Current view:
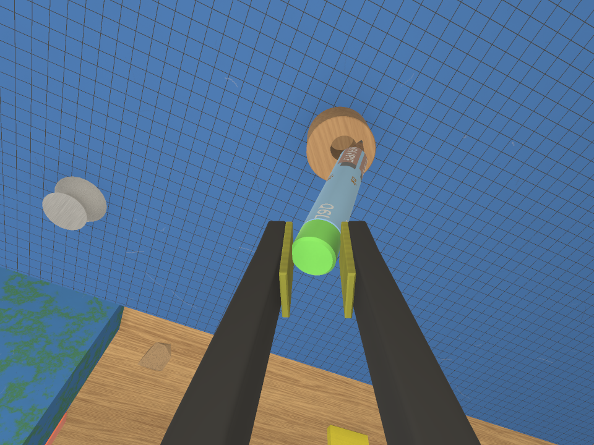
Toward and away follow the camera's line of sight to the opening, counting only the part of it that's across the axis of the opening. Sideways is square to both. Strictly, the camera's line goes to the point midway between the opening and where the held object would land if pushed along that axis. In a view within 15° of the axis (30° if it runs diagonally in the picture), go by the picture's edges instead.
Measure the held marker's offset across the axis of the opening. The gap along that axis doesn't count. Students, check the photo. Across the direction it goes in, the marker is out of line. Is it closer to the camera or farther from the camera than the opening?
Closer
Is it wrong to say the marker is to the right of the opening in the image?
No
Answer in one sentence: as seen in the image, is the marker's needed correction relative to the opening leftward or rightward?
Its needed correction is leftward.
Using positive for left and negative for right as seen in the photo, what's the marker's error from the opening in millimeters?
-14 mm
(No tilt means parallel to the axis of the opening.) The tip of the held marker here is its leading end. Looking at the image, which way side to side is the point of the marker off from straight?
Right
